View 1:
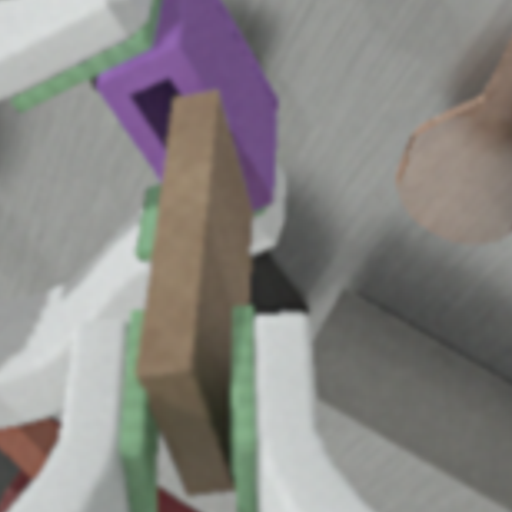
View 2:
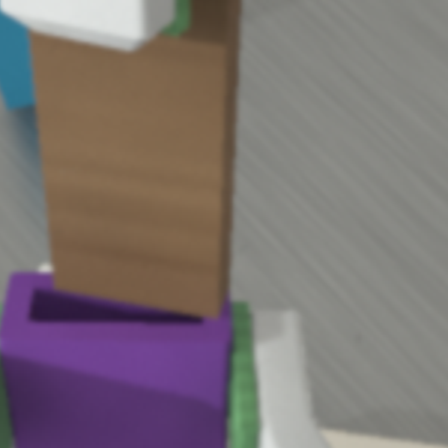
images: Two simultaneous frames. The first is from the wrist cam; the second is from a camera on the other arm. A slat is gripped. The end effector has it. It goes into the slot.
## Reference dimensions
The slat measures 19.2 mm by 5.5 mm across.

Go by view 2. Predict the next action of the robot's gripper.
Roll the slat 15° counterclockwise, as seen from its rear end. Shift the slat 2.9 mm left and 2.2 mm towards the camera. Then guide it straight in.
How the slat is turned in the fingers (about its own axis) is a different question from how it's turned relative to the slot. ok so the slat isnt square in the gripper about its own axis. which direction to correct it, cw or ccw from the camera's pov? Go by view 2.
cw
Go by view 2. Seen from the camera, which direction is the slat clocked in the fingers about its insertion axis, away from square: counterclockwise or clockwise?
counterclockwise
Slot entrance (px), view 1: [188, 146]
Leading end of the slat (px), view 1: [215, 157]
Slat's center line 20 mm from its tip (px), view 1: [205, 261]
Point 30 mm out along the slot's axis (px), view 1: [168, 309]
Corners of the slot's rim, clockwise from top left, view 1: [128, 95], [169, 76], [245, 194], [206, 209]
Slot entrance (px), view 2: [116, 305]
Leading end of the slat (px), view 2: [141, 290]
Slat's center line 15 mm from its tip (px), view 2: [138, 177]
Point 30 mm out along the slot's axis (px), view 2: [104, 58]
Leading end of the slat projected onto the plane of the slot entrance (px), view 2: [141, 292]
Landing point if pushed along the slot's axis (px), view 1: [215, 155]
